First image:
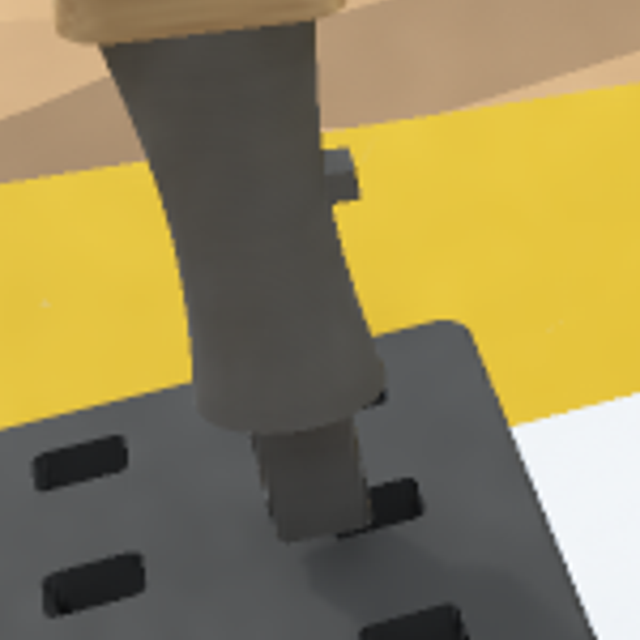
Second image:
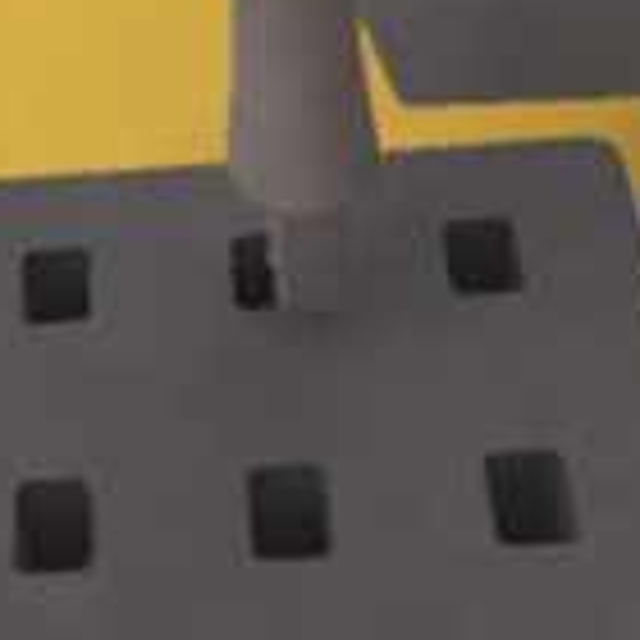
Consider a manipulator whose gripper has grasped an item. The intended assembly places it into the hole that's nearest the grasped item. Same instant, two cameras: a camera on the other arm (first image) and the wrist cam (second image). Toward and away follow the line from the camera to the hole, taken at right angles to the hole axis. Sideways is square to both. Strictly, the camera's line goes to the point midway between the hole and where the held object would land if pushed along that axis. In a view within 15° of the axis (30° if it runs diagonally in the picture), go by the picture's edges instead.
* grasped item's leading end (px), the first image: (322, 515)
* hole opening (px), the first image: (374, 507)
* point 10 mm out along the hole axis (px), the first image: (341, 407)
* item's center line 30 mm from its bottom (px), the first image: (236, 151)
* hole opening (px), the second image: (267, 270)
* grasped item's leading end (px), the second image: (310, 279)
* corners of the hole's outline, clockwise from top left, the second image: (228, 236), (299, 231), (307, 306), (234, 311)
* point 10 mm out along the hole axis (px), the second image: (260, 174)
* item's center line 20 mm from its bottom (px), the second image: (296, 55)
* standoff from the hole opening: 2.9 mm
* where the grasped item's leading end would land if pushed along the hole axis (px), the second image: (311, 306)
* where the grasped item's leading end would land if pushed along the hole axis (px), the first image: (332, 544)
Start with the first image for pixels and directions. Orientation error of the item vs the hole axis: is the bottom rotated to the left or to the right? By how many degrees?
left, 5 degrees
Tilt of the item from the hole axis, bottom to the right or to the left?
left
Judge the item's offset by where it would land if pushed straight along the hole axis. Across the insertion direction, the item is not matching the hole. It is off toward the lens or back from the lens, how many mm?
Toward the lens, 2.8 mm.
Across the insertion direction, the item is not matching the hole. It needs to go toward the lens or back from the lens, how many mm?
Back from the lens, 2.8 mm.
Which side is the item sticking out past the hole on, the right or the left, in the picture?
left
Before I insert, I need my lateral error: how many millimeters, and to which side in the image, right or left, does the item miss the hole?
3.9 mm, left
